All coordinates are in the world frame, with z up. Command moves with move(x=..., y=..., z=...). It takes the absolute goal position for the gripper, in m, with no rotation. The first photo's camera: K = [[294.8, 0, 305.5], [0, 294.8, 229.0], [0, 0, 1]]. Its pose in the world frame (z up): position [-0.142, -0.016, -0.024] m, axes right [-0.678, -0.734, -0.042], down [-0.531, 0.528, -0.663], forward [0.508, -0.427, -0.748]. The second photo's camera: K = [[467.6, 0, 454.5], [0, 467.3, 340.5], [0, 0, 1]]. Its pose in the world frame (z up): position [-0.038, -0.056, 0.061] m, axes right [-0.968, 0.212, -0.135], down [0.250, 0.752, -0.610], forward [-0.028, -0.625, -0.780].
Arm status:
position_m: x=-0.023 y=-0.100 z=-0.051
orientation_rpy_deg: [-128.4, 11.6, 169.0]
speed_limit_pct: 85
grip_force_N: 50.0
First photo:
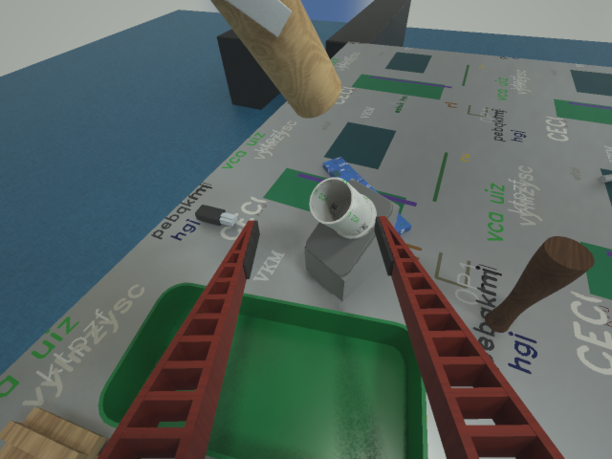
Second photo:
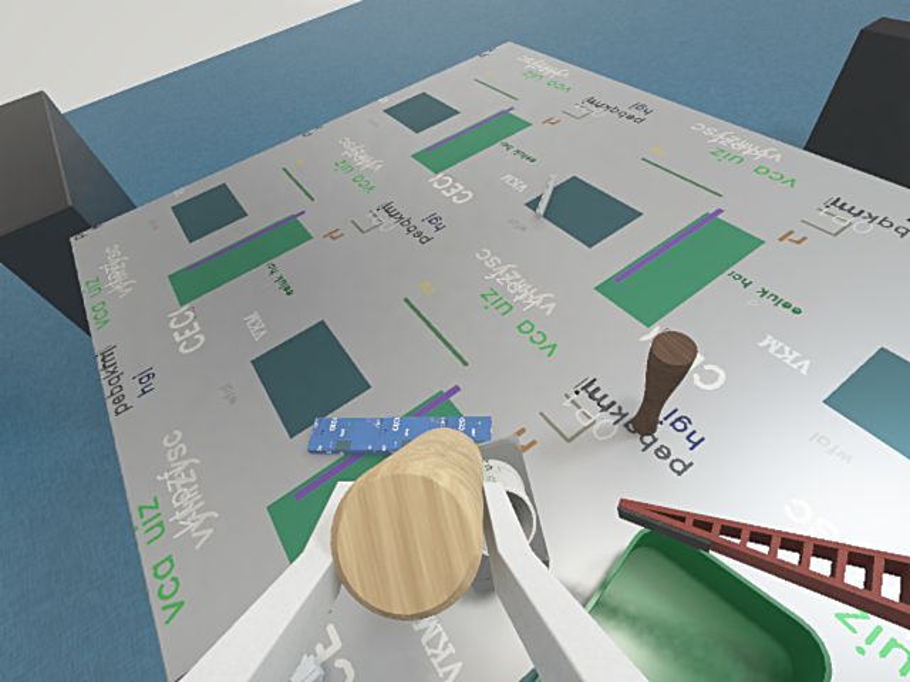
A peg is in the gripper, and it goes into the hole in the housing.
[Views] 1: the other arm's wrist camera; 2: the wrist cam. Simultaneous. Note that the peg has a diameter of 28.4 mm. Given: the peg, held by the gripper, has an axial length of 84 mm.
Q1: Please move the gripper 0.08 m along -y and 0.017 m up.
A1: move(x=-0.023, y=-0.180, z=-0.034)

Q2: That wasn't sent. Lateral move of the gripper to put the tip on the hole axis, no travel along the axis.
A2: move(x=-0.039, y=-0.067, z=-0.077)
